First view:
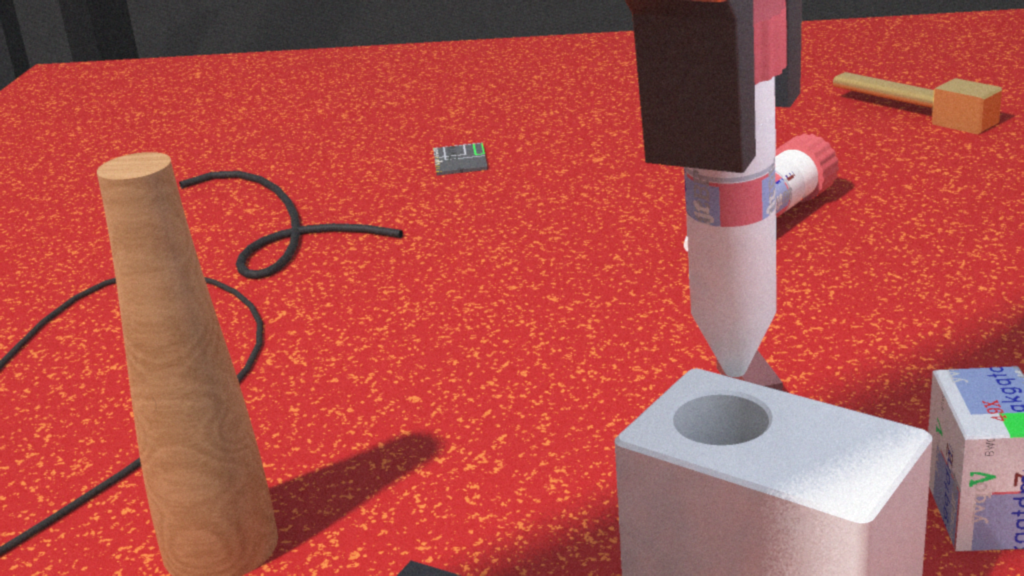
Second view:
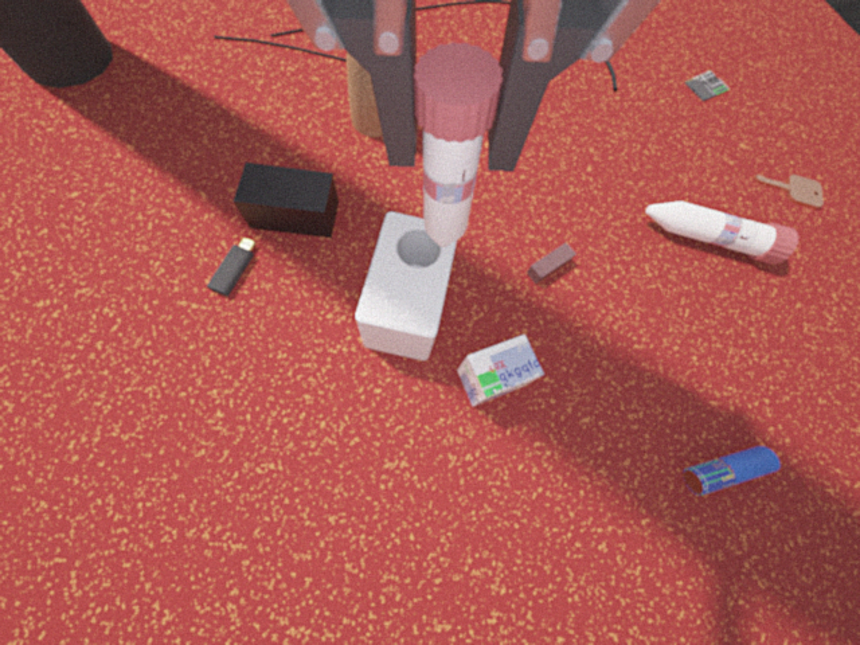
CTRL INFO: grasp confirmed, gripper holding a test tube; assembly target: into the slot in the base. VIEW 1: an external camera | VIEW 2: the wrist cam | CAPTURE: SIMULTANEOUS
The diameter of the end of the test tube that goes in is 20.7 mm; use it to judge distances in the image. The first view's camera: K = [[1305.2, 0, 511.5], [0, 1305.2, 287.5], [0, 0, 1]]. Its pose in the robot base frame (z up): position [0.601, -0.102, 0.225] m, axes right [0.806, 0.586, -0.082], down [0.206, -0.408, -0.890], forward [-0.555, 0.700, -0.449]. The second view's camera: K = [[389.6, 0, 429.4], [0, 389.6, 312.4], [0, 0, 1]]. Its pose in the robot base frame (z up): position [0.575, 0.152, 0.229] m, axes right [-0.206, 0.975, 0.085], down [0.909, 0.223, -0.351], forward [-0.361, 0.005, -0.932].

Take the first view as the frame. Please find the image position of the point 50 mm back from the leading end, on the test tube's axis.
(730, 194)
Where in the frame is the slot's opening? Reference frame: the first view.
(720, 416)
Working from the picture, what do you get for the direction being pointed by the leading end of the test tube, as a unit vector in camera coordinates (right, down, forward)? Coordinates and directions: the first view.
[0.11, 0.85, 0.51]
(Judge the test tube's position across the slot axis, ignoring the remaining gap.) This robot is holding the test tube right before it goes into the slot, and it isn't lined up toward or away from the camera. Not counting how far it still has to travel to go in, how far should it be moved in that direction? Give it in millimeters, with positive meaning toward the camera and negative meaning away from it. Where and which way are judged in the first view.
+12.0 mm
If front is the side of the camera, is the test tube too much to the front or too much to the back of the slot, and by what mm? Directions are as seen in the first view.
Too much to the back, 12.0 mm.
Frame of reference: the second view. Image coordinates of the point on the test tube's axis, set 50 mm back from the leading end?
(449, 177)
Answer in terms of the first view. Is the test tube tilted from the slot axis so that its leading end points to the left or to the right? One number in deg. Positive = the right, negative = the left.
1
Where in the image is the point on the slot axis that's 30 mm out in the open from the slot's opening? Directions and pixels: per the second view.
(422, 214)
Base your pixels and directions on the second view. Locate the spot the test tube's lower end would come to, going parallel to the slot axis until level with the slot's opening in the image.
(442, 248)
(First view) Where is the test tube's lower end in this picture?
(735, 371)
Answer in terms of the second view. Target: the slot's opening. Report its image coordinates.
(418, 247)
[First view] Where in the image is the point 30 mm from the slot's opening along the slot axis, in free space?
(719, 308)
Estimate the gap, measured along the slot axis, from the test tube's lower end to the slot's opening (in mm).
5.8 mm
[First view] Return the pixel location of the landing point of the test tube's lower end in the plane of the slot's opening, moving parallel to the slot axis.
(735, 390)
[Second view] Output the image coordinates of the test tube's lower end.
(443, 243)
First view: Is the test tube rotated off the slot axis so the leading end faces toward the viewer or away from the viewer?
Away
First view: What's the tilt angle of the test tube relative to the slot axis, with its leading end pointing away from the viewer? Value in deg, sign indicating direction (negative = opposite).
4
